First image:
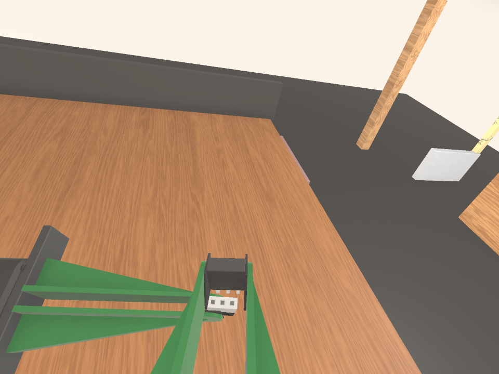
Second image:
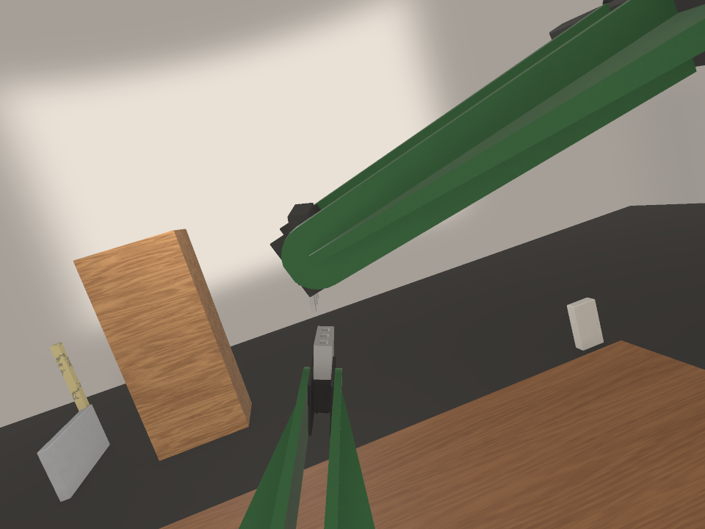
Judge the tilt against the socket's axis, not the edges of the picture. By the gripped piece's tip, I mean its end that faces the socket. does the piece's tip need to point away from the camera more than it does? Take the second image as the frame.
no
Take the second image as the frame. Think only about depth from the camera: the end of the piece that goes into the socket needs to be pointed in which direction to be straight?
Toward the camera
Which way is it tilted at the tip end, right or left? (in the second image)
right
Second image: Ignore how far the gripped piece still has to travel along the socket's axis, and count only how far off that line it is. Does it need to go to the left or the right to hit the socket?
right
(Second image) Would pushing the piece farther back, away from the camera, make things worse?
Yes
